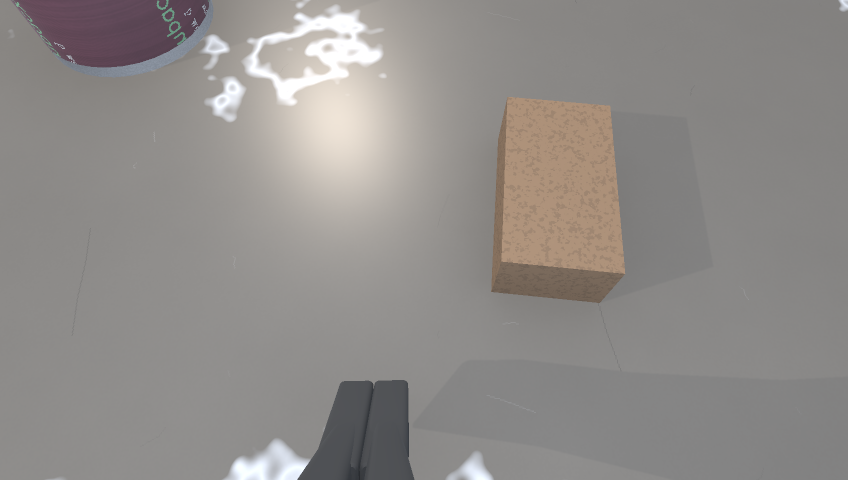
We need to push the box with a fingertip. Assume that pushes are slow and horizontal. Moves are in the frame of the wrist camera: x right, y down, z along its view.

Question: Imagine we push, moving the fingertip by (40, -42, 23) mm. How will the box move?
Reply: It slides along with almost no turn.
